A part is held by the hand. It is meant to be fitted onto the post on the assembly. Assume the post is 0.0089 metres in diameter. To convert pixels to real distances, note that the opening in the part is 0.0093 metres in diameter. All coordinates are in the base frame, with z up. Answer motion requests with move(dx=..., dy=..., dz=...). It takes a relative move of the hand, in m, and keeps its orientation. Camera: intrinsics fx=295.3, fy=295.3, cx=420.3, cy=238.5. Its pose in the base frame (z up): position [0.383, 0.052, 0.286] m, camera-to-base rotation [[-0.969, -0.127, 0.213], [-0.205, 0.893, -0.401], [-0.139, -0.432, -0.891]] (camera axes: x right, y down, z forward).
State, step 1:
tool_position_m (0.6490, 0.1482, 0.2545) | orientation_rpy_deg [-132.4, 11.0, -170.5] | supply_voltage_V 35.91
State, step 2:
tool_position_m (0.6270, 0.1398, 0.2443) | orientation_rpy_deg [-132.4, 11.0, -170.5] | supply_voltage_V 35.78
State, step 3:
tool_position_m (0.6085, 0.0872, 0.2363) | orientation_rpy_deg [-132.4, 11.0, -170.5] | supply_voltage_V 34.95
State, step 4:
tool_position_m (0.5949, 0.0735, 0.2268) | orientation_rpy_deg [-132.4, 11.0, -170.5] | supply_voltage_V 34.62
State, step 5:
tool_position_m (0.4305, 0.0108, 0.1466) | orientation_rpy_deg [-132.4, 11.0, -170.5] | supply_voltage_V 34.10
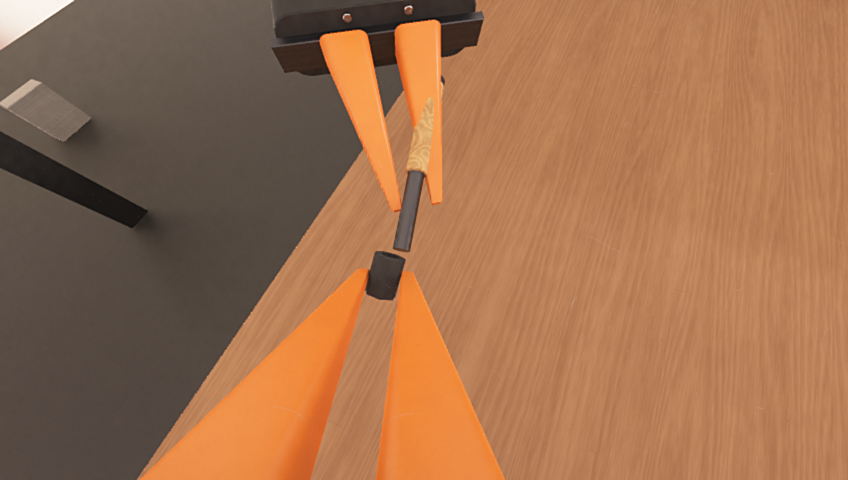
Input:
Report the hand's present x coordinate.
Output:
0.4305 m
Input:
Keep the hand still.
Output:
move(dx=0.0000, dy=0.0000, dz=0.0000)
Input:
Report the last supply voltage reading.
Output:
34.10 V
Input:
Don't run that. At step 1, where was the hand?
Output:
(0.6490, 0.1482, 0.2545)
